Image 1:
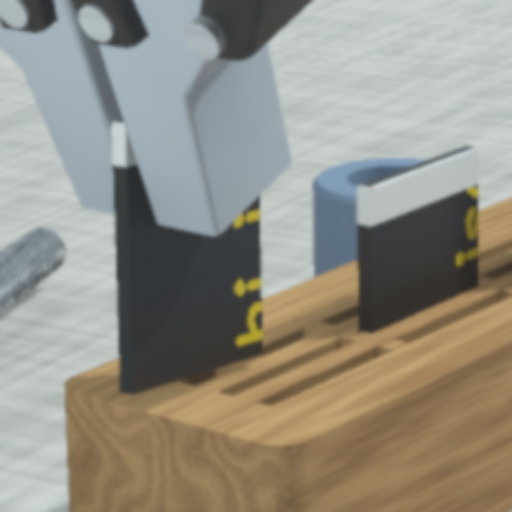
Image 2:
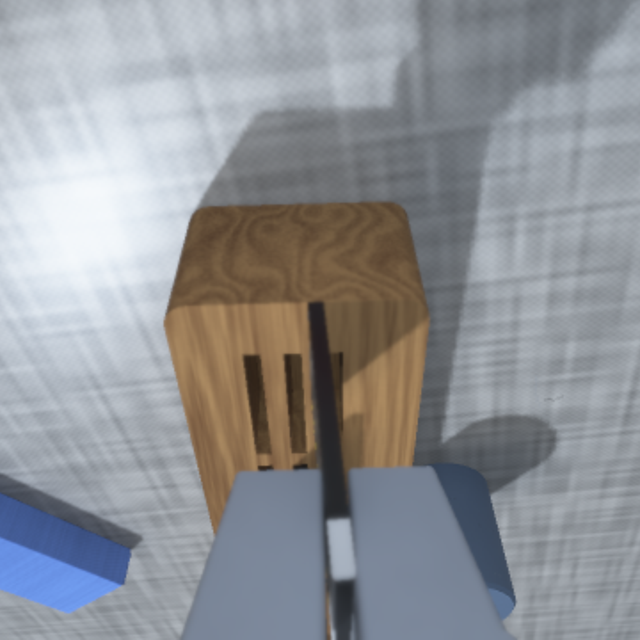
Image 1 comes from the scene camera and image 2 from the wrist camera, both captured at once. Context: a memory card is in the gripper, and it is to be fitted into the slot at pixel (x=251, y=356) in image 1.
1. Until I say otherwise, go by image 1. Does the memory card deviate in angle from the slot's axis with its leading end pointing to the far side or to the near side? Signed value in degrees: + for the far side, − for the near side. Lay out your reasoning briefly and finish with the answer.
Leading end at (193, 373)
10 mm back along its center line: (191, 292)
If it were straight, that would be at (191, 294)
The difference has a component of 2.7 px to the far side
At about 2.62 px/mm, that's 2.7 / 2.62 = 1.0 mm
Its back end leans asin(1.0 / 10) = 6° that way, so its leading end points to the near side
Answer: -6

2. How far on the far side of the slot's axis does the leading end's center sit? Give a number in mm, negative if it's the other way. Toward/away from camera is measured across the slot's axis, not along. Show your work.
Image 1: leading end at (193, 373), slot at (251, 356)
Image 2: leading end at (317, 358), slot at (334, 406)
Let g be the gap along the axis, d the offset away from image 1's camera, and s the offset to the right in image 1
s ≈ -7.1 mm
In image 1 it looks -1.9 mm out along the axis: 0.94 g + 0.33 d = -1.9
In image 2 it looks -2.1 mm across the axis (right is positive): 0.63 d - 0.78 s = -2.1
Solving: g = 2.2 mm, d = -12.1 mm
Answer: -12.1
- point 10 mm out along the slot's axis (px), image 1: (249, 279)
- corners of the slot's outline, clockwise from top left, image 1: (179, 382), (303, 328), (319, 332), (195, 386)
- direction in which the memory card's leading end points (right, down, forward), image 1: [0.02, 0.99, 0.16]
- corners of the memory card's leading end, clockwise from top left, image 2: (307, 301), (323, 299), (325, 406), (311, 407)
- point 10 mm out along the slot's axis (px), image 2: (336, 465)
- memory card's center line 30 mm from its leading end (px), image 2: (341, 601)
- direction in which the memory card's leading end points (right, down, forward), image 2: [-0.08, -0.65, 0.76]
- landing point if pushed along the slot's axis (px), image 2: (316, 345)
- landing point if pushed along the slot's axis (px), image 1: (193, 391)
